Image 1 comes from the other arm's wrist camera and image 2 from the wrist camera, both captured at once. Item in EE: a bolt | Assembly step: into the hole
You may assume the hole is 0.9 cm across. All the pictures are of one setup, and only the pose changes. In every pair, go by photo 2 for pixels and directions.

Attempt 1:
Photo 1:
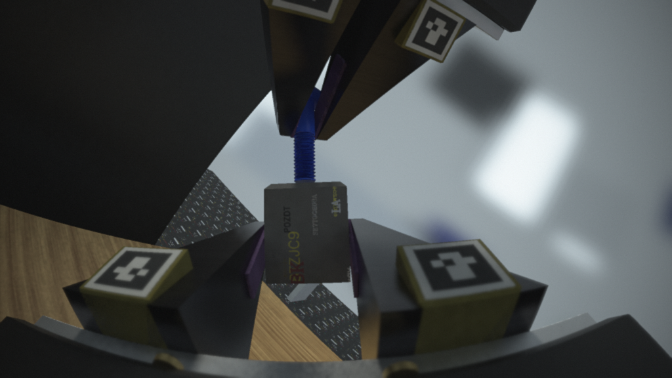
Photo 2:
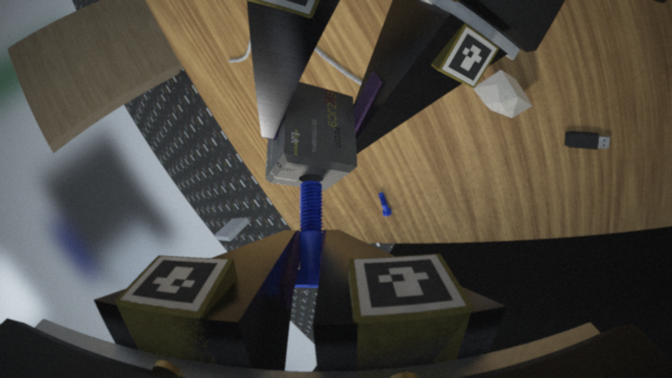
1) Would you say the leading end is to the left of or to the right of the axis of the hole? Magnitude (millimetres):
0.0 mm
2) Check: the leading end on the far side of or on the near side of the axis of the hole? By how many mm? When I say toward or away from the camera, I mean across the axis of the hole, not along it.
0.0 mm
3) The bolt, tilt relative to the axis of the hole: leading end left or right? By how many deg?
0°
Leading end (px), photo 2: [311, 184]
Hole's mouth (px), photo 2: [311, 178]

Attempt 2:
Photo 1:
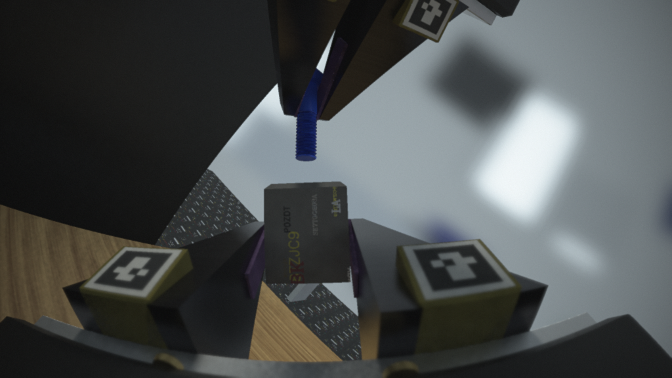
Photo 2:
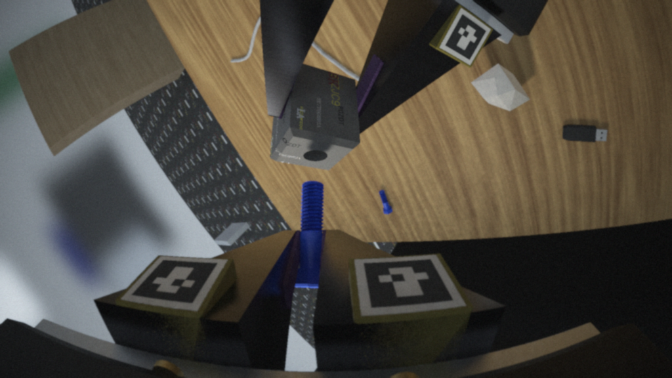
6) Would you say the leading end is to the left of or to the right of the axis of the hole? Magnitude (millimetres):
0.9 mm left
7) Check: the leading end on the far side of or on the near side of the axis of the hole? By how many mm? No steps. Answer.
1.0 mm to the far side
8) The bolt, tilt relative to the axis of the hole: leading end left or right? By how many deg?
2° right
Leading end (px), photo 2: [312, 184]
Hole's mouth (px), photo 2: [315, 156]

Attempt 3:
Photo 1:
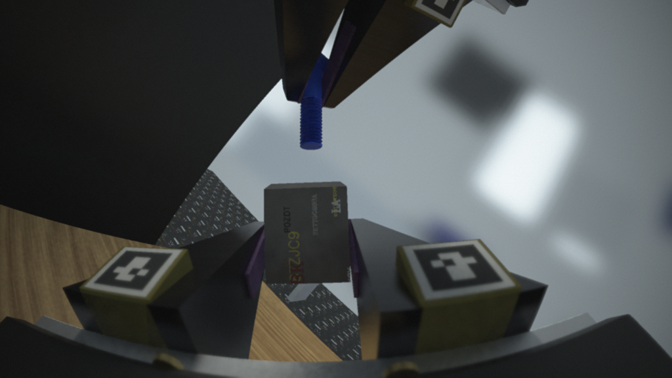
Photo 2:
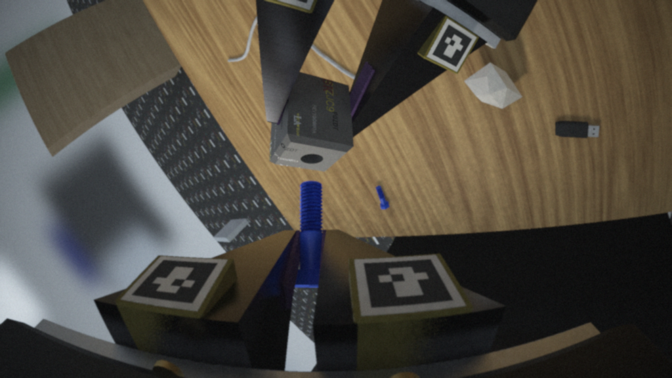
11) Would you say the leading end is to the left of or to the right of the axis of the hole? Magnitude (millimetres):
0.4 mm left
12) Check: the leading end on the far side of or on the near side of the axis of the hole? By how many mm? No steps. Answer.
6.6 mm to the near side
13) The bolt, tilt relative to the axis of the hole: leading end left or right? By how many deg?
1° right
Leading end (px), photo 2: [311, 184]
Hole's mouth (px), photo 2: [311, 159]

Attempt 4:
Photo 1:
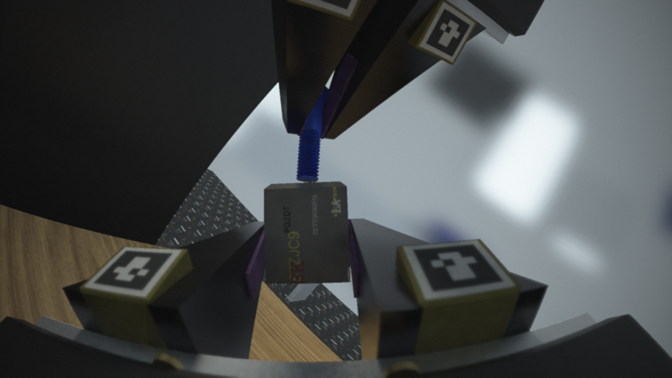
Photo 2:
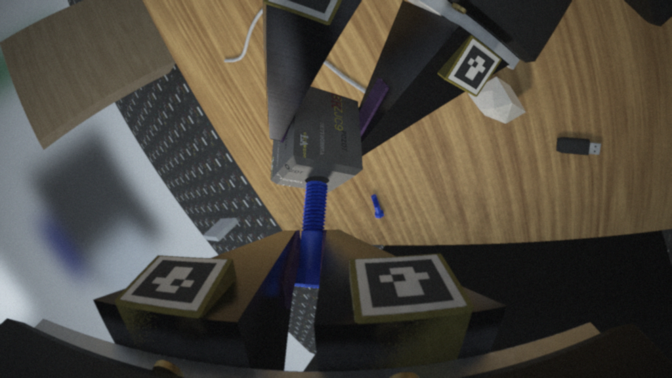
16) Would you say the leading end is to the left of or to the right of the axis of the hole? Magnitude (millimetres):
0.0 mm
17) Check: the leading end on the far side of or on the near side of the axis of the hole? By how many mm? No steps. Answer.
2.3 mm to the near side
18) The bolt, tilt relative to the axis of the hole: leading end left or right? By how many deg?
5° right
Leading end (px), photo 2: [317, 184]
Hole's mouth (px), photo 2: [317, 180]
